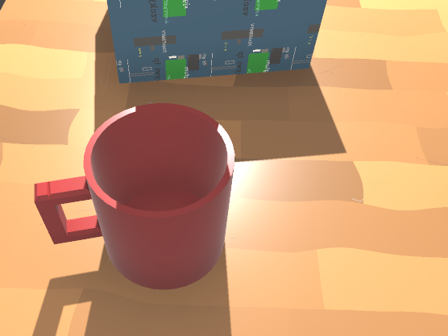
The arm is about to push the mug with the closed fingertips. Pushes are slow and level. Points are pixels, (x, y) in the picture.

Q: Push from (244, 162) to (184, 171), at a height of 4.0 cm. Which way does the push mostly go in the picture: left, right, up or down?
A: left

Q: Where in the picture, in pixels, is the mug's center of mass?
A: (152, 207)

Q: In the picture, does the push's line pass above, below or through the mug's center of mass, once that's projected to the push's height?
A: Above it

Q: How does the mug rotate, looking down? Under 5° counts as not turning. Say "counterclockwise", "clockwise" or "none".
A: counterclockwise
